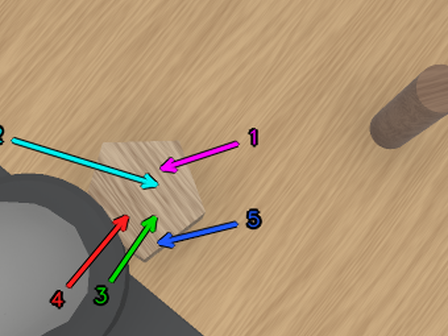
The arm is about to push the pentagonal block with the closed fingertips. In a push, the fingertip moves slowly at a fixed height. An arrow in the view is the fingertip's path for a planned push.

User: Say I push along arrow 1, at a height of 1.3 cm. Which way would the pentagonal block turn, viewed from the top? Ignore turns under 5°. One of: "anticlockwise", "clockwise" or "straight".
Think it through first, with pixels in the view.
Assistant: The push goes from (236, 143) to (163, 168).
In the view, it goes mostly left.
The center of mass is at (142, 197).
The push's line passes above the center of mass.
Pushing left, above the center of mass, turns it counterclockwise.
Answer: anticlockwise
